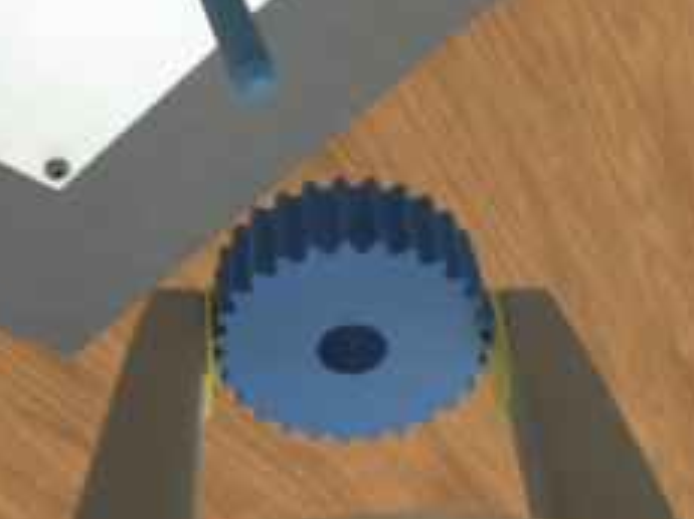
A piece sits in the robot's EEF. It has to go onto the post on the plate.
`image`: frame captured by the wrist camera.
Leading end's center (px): (345, 280)
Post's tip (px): (258, 86)
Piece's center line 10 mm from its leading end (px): (351, 339)
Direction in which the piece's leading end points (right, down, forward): [0.00, -0.55, 0.84]
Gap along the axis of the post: 36.6 mm
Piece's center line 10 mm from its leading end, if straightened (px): (373, 345)
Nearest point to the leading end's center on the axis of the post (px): (340, 280)
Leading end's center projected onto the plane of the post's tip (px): (263, 86)
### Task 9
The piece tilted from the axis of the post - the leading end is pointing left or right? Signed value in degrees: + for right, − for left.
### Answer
12
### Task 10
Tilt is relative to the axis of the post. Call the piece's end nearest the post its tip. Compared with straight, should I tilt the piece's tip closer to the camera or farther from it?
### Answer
Closer to the camera.
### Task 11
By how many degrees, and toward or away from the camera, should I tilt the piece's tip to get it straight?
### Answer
14 degrees, toward the camera.
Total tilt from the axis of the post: 18 degrees
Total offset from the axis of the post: 0.7 mm
